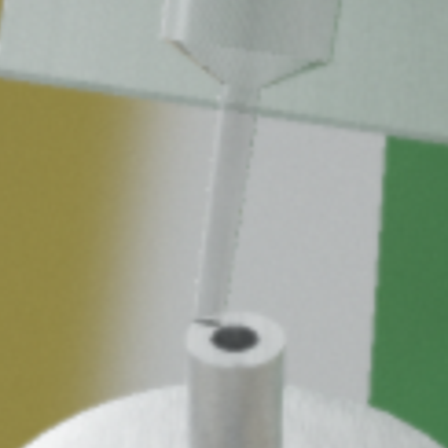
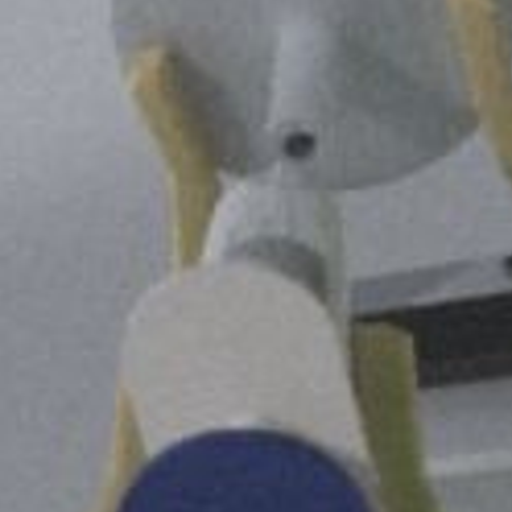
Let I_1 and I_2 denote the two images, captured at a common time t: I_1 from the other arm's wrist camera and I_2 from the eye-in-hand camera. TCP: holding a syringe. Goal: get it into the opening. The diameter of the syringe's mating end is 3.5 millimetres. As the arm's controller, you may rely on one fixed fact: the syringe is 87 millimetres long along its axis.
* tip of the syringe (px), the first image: (208, 322)
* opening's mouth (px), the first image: (235, 338)
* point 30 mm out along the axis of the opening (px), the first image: (235, 18)
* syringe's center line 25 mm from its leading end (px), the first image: (248, 37)
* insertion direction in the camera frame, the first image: [0.00, 0.83, 0.56]
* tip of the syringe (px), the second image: (284, 172)
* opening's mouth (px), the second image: (301, 147)
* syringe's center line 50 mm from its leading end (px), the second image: (267, 333)
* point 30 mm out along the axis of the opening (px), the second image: (284, 317)
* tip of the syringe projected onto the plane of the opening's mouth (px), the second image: (286, 159)
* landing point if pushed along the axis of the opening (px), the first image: (208, 347)

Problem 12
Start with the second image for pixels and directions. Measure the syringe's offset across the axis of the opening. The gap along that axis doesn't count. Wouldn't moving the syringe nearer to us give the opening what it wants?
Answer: Yes

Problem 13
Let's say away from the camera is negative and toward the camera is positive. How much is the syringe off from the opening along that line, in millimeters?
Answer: -2.2 mm

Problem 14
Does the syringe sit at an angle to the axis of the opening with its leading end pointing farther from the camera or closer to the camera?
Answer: farther

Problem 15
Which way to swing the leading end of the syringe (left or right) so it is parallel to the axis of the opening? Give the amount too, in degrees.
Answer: 0 degrees

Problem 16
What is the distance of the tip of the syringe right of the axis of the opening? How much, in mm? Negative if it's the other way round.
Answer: -1.7
